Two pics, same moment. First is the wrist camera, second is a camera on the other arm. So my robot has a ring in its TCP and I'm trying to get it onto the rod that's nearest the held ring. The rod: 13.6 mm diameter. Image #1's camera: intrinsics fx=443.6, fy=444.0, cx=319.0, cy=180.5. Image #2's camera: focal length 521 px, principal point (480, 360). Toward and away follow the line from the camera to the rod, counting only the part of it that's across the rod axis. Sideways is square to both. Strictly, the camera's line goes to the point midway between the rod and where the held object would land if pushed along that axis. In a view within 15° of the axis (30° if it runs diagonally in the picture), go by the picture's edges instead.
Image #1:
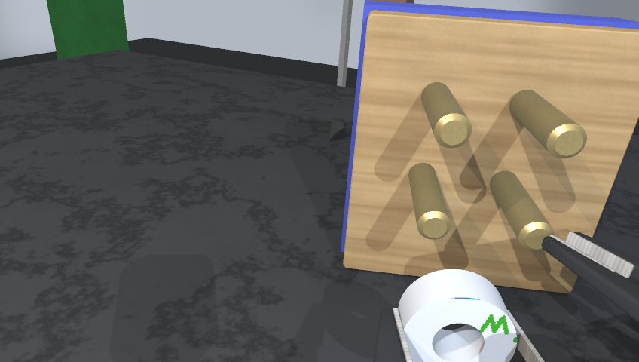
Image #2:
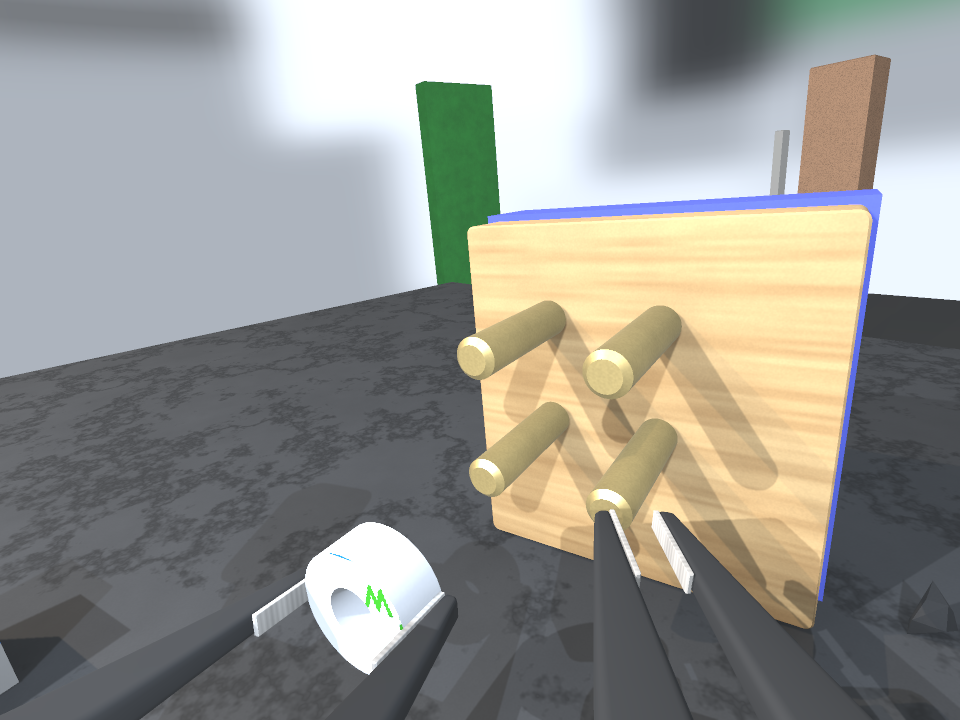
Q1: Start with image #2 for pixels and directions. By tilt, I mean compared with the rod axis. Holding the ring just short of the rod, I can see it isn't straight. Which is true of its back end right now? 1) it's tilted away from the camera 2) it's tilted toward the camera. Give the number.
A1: 2
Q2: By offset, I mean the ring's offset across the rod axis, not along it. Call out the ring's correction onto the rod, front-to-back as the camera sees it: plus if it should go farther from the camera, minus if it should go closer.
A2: -3.1 mm
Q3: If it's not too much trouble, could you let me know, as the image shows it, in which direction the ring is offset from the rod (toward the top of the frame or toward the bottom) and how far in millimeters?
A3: Toward the bottom of the frame, 3.2 mm
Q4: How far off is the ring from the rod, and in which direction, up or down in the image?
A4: 3.2 mm down
